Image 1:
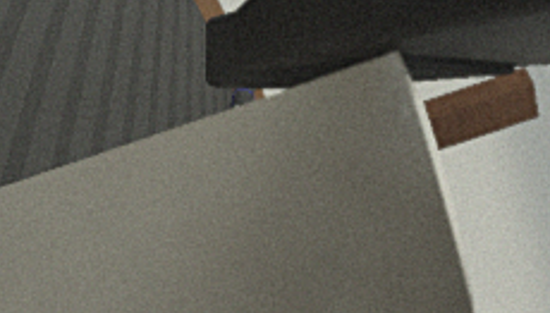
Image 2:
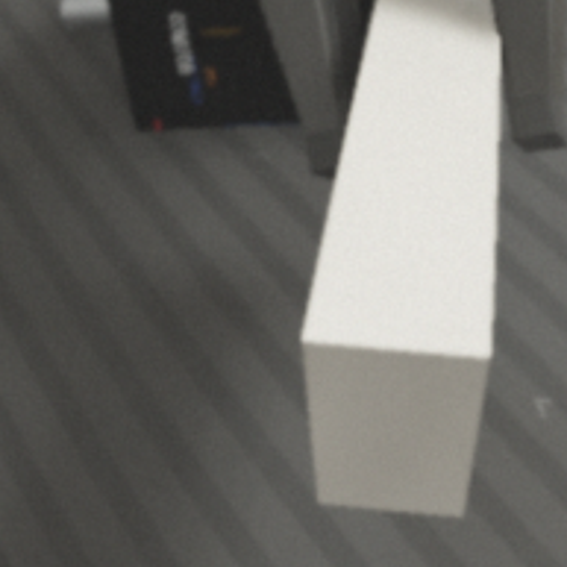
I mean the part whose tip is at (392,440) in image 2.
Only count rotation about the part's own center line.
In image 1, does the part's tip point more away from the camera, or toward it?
Away

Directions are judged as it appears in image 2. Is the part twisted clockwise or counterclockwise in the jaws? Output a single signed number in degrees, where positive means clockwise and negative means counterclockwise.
18

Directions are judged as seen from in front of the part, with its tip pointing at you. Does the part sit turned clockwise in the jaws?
Yes
